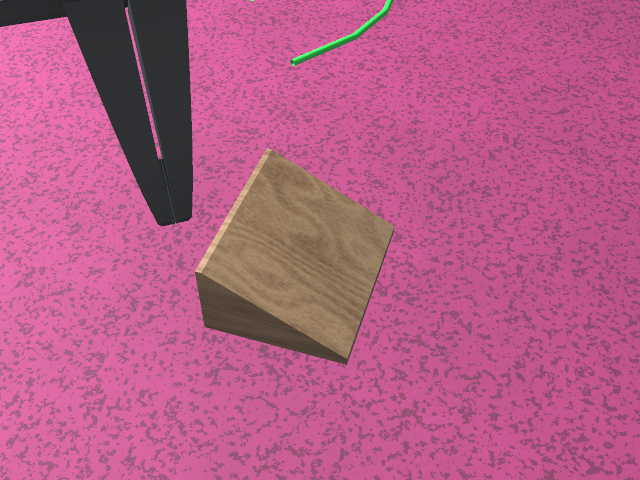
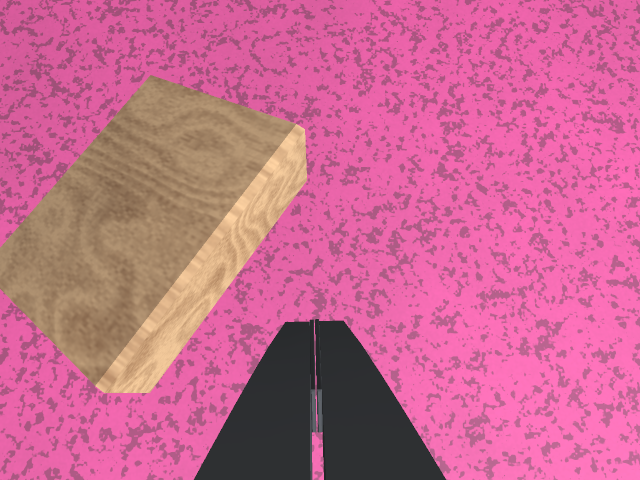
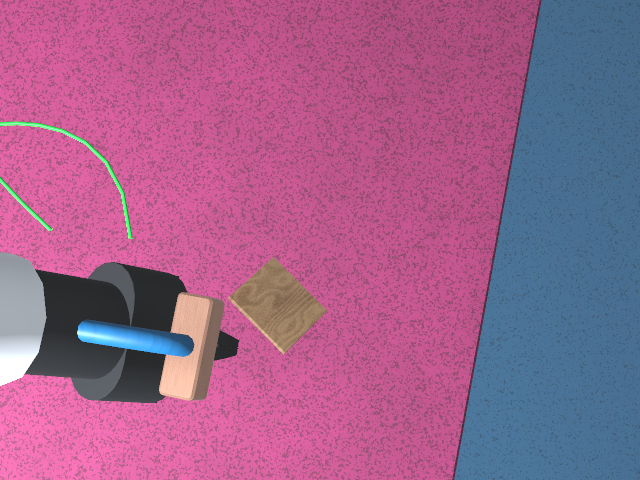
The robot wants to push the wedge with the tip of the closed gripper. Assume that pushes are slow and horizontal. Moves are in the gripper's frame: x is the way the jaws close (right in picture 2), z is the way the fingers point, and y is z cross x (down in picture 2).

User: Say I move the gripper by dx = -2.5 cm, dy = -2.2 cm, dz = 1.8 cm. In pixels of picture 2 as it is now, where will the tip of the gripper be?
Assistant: [196, 205]

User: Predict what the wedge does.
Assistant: It slides, and turns counterclockwise by about 15° (seen from above).

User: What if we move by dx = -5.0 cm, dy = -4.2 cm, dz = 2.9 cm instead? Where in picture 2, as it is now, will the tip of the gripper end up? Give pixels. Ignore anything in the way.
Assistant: [82, 107]

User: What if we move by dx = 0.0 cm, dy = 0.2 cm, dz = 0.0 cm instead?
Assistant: [315, 345]
